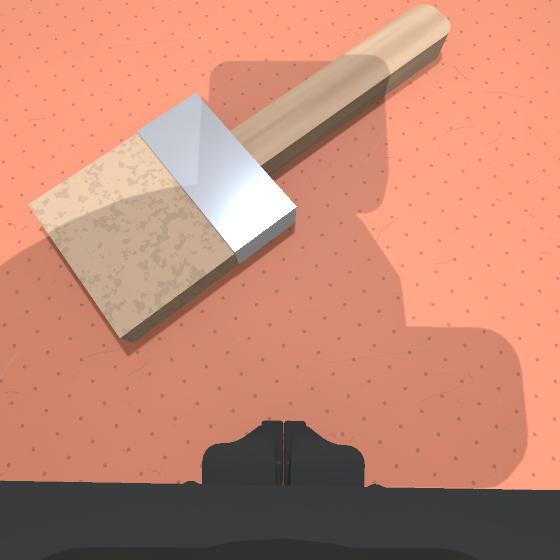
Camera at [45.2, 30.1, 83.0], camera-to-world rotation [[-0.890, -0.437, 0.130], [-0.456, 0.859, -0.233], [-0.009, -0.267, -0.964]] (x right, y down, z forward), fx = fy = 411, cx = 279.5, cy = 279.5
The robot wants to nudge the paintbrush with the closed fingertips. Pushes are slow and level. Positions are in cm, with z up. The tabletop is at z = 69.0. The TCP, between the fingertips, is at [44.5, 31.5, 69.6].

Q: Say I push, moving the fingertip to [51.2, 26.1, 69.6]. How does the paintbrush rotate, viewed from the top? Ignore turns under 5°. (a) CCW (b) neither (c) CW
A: c

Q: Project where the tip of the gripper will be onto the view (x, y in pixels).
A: [182, 208]

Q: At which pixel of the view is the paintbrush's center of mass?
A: [231, 167]

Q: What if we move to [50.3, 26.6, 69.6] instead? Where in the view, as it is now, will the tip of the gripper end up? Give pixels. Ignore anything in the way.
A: [198, 231]

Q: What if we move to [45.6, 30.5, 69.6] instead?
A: [266, 399]

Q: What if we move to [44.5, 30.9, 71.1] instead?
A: [292, 434]
